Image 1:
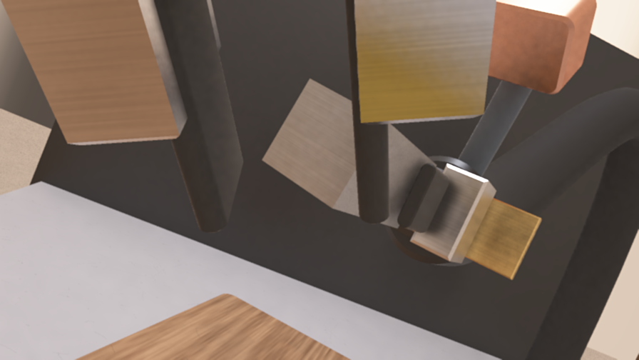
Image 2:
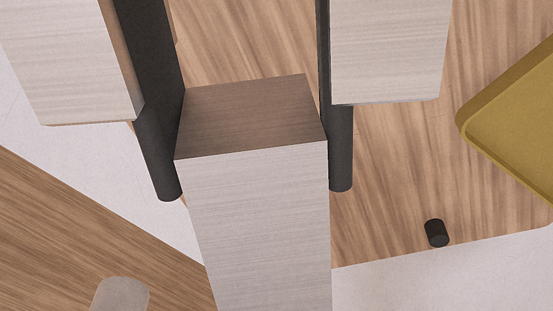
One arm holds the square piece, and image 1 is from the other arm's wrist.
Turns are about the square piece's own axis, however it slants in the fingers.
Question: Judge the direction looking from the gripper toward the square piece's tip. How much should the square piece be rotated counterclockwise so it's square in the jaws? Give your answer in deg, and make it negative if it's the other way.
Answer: -7
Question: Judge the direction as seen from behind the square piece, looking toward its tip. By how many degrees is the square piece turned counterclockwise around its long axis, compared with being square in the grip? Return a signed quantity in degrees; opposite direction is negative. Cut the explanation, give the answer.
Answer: 7
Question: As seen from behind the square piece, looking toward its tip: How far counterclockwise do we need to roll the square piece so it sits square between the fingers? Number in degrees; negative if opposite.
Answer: -7
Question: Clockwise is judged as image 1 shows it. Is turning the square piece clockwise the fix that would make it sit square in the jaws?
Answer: No
